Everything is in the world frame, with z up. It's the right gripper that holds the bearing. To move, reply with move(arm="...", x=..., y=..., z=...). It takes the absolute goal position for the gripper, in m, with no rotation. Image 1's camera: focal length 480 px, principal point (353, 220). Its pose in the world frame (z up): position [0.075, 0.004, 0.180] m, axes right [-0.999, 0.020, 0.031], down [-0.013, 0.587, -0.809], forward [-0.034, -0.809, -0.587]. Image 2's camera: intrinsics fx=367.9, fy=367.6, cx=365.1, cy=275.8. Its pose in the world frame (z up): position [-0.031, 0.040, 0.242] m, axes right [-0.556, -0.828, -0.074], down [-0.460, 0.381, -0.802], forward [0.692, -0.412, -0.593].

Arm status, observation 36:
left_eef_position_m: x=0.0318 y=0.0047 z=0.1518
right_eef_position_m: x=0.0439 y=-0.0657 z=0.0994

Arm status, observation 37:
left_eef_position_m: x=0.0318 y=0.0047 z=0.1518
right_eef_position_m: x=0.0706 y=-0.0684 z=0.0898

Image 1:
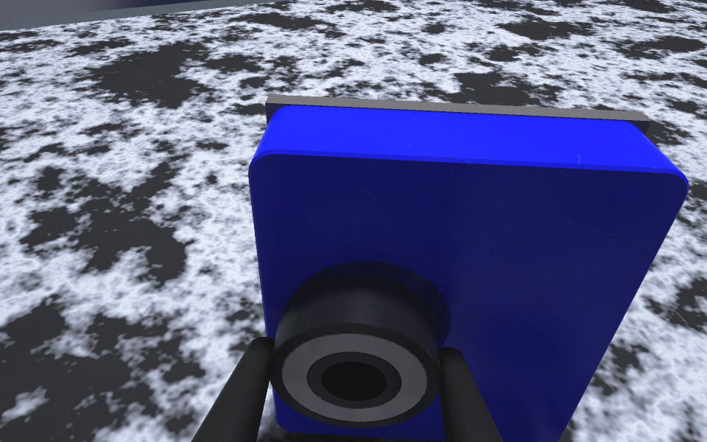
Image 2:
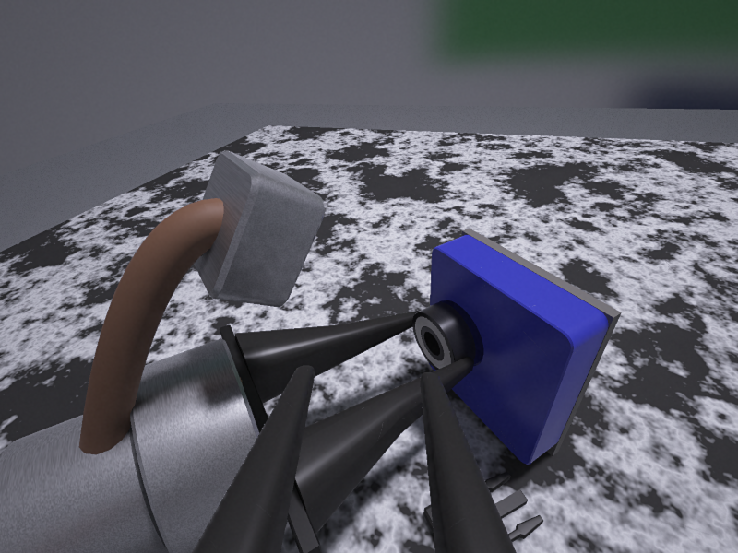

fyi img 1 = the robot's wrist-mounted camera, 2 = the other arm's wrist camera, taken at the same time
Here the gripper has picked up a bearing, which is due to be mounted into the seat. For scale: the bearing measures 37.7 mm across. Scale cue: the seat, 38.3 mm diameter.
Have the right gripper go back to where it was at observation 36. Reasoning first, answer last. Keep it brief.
Now at x=0.0706 y=-0.0684 z=0.0898
Move by x=-0.0267 y=0.0027 z=0.0096
x: 0.0706 - 0.0267 = 0.0439
y: -0.0684 + 0.0027 = -0.0657
z: 0.0898 + 0.0096 = 0.0994
Final answer: move(arm="right", x=0.0439, y=-0.0657, z=0.0994)
